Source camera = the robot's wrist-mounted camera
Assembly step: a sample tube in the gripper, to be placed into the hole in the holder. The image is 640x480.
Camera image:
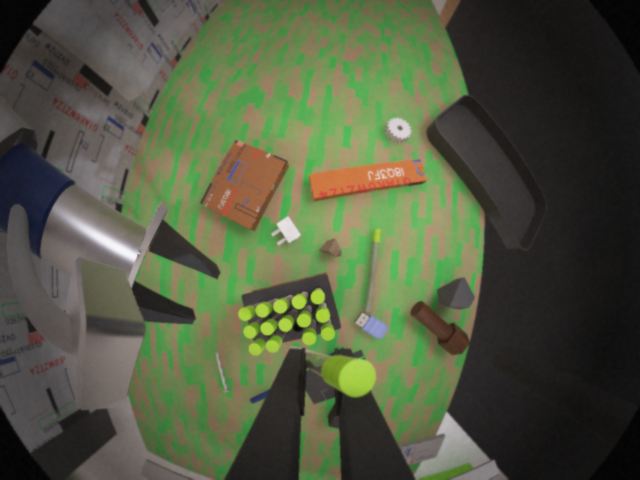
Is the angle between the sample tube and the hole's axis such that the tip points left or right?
left

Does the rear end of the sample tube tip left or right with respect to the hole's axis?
right

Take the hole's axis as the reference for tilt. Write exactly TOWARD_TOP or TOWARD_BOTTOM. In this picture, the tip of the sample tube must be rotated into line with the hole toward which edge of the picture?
TOWARD_TOP

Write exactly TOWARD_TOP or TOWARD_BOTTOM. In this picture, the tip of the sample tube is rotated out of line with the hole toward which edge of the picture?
TOWARD_BOTTOM
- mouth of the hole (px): (297, 326)
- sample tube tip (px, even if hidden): (293, 352)
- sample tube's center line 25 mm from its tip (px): (300, 355)
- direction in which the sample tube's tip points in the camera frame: [-0.27, 0.40, 0.87]
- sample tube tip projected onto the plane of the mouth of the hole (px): (301, 328)
